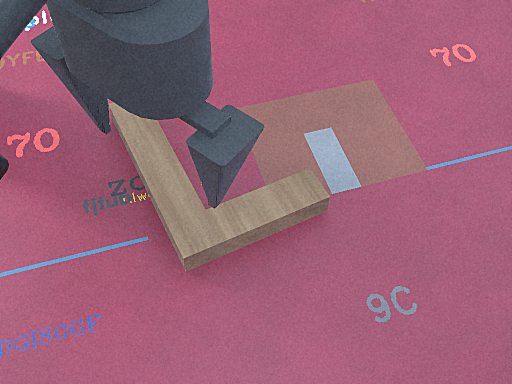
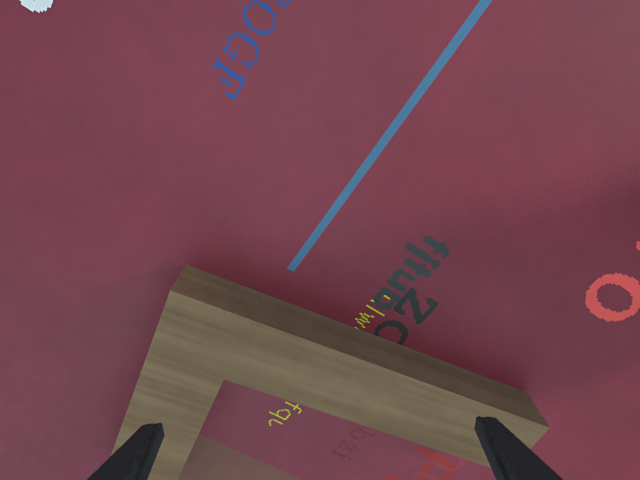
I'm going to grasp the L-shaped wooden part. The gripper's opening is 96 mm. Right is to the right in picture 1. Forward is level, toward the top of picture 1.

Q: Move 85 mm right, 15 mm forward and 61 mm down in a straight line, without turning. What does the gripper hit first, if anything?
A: The L-shaped wooden part
